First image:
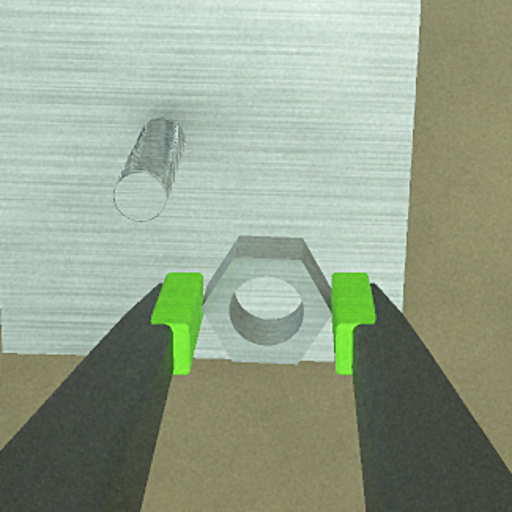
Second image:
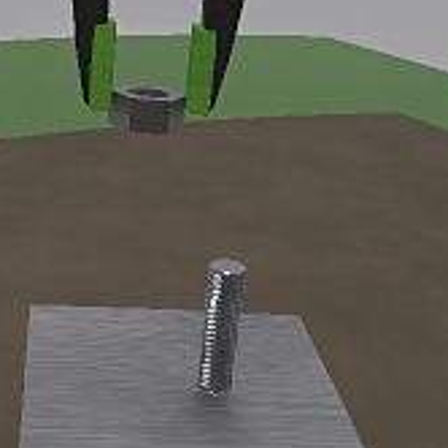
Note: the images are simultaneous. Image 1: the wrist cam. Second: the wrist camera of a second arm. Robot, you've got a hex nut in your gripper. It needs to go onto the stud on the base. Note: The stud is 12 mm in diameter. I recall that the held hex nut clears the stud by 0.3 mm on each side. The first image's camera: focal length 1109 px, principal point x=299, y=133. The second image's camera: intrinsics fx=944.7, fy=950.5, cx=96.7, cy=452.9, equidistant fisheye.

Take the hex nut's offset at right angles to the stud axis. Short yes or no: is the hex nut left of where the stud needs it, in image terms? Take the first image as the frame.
No

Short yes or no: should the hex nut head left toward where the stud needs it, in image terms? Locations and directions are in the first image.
Yes

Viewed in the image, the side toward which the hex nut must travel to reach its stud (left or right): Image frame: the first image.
Left
